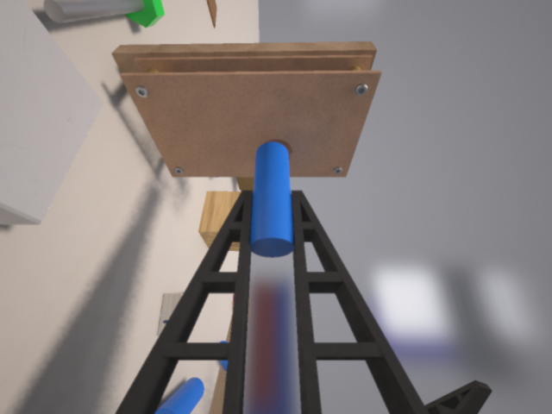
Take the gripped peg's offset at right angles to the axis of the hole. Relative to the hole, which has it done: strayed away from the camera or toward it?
toward
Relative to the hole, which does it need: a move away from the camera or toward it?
away
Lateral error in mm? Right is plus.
-1.8 mm
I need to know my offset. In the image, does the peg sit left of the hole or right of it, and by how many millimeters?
Left of it, 1.8 mm
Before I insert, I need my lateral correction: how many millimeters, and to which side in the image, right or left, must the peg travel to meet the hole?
1.8 mm, right
